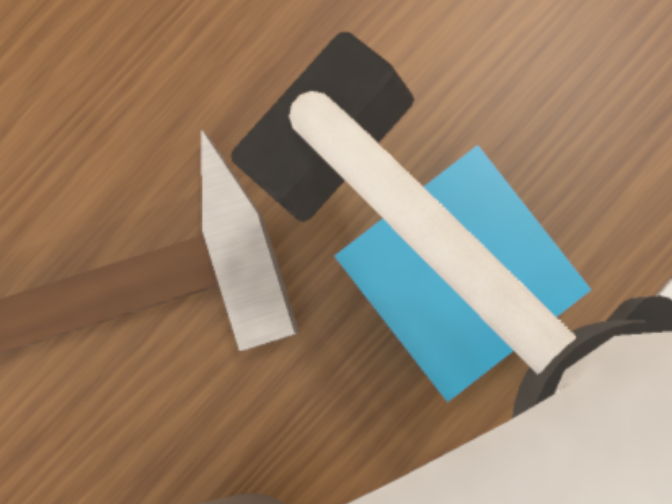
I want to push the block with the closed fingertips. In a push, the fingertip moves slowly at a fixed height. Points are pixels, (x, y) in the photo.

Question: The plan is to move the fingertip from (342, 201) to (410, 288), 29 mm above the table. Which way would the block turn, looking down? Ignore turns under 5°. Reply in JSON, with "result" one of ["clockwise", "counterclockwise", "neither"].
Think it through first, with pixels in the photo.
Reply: In the photo, it goes mostly down.
The center of mass is at (459, 275).
The push's line passes left of the center of mass.
Pushing down, left of the center of mass, turns it counterclockwise.
Answer: {"result": "counterclockwise"}
